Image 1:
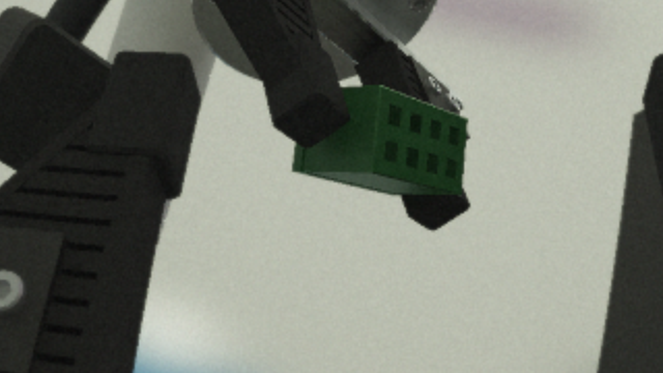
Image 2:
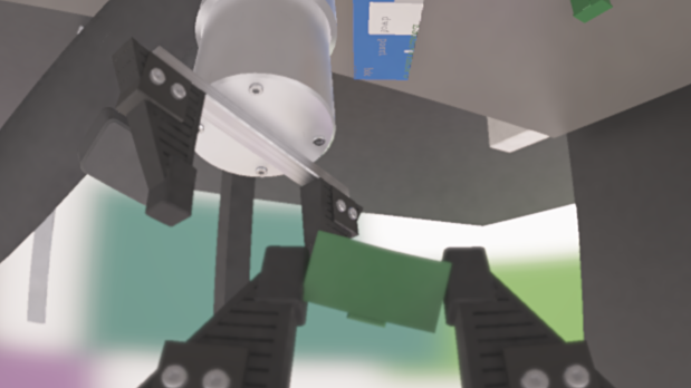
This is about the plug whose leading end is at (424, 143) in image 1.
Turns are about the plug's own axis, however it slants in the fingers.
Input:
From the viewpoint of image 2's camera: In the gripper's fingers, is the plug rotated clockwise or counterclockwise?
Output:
clockwise

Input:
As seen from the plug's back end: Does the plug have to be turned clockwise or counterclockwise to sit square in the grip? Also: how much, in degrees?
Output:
counterclockwise, 14.1 deg

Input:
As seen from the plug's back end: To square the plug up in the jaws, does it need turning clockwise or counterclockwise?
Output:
counterclockwise
